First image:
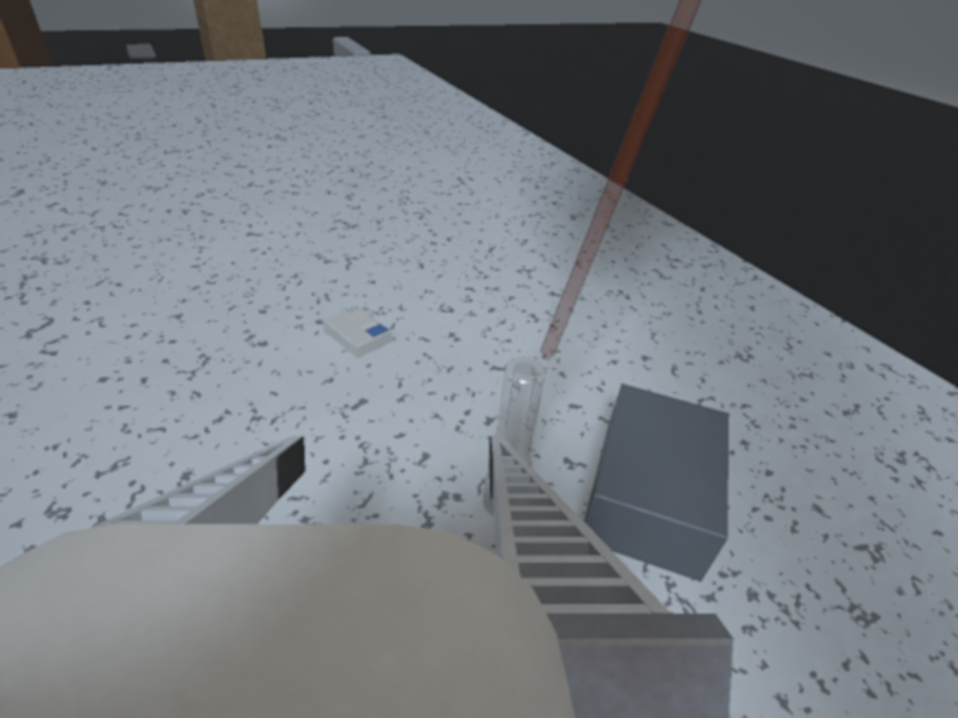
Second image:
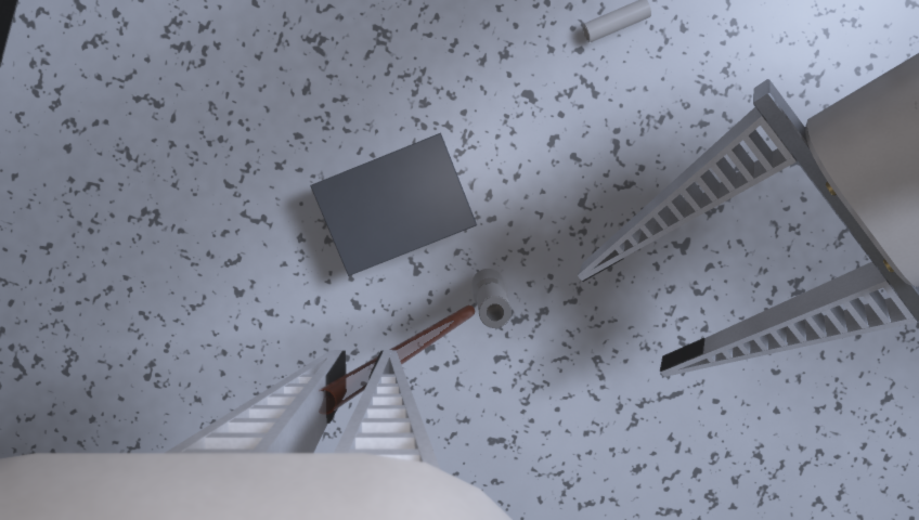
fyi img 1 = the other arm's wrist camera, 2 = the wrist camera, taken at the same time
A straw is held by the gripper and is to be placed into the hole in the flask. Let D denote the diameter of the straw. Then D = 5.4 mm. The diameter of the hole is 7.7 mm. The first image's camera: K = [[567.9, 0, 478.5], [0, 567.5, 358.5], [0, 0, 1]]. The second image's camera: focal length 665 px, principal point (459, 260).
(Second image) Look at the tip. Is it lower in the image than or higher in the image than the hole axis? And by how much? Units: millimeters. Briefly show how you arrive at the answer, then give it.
Tip at (468, 311), hole at (495, 312)
Gap along the axis ≈ 1.1 mm
Pushed straight in, it lands at (468, 310)
Its miss has a component of 1.6 px up in the image
Scale that way ≈ 2.26 px/mm
Offset = 1.6 / 2.26 = 0.7 mm
=> 0.7 mm higher
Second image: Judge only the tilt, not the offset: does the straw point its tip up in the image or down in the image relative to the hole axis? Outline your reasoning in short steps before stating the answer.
Tip at (468, 311)
50 mm back along its center line: (442, 327)
If it were straight, that would be at (470, 339)
The difference has a component of 10.7 px up in the image
At about 2.73 px/mm, that's 10.7 / 2.73 = 3.9 mm
Its tail end leans asin(3.9 / 50) = 4° that way, so its tip points down in the image
=> Down
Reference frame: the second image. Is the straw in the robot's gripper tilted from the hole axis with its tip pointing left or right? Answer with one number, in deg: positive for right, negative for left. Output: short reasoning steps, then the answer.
Tip at (468, 311)
50 mm back along its center line: (442, 327)
If it were straight, that would be at (470, 339)
The difference has a component of 28.5 px left
At about 2.79 px/mm, that's 28.5 / 2.79 = 10.2 mm
Its tail end leans asin(10.2 / 50) = 12° that way, so its tip points right
=> 12
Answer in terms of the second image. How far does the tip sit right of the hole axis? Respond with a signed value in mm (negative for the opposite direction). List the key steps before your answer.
Tip at (468, 311), hole at (495, 312)
Gap along the axis ≈ 1.1 mm
Pushed straight in, it lands at (468, 310)
Its miss has a component of 26.3 px left
Scale that way ≈ 2.3 px/mm
Offset = 26.3 / 2.3 = 11.4 mm
=> -11.4
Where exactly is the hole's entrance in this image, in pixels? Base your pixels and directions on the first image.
(525, 368)
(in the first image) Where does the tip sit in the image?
(547, 352)
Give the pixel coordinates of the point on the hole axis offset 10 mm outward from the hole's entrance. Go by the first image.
(529, 346)
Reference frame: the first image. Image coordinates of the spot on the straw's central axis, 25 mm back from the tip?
(571, 292)
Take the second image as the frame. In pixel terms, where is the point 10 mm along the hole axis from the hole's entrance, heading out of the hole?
(496, 317)
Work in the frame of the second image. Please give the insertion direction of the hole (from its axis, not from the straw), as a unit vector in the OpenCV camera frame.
[0.00, -0.12, 0.99]
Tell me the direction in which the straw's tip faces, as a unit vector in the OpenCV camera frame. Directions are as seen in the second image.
[0.20, -0.04, 0.98]
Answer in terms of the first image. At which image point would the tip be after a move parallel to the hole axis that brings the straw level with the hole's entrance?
(546, 355)
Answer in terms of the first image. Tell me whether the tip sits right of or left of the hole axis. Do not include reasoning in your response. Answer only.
Right
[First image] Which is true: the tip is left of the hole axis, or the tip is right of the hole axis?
Right
